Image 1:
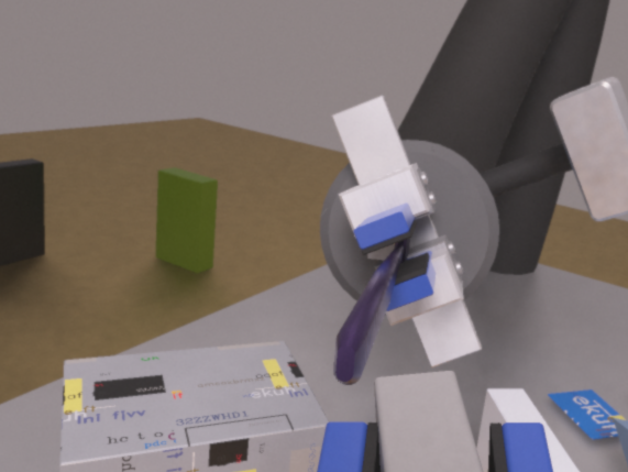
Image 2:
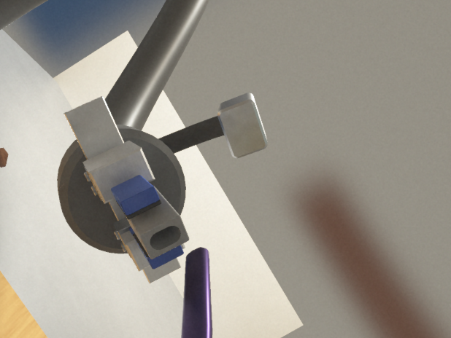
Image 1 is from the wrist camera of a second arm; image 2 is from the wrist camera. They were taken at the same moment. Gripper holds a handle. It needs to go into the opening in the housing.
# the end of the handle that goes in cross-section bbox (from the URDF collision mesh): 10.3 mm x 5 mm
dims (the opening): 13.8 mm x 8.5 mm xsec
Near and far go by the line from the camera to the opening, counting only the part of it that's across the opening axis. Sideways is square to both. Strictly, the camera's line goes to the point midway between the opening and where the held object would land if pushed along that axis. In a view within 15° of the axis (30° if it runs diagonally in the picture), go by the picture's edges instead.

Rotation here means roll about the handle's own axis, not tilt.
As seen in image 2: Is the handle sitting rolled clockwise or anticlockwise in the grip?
anticlockwise

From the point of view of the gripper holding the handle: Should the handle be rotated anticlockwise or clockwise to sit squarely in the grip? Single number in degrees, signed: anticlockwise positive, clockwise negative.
-27
